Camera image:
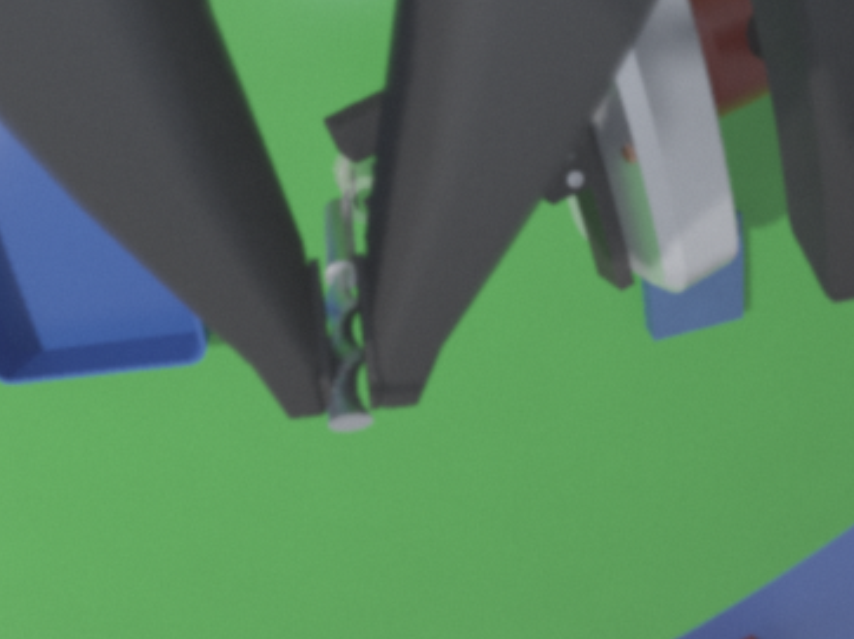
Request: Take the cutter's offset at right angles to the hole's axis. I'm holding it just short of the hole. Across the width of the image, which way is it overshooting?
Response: To the left.
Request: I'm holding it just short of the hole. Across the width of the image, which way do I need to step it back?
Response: To the right.
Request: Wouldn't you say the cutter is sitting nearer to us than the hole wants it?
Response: No
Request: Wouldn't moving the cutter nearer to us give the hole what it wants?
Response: Yes
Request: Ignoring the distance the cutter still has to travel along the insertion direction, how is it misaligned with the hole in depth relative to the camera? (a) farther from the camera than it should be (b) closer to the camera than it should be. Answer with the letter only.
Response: a
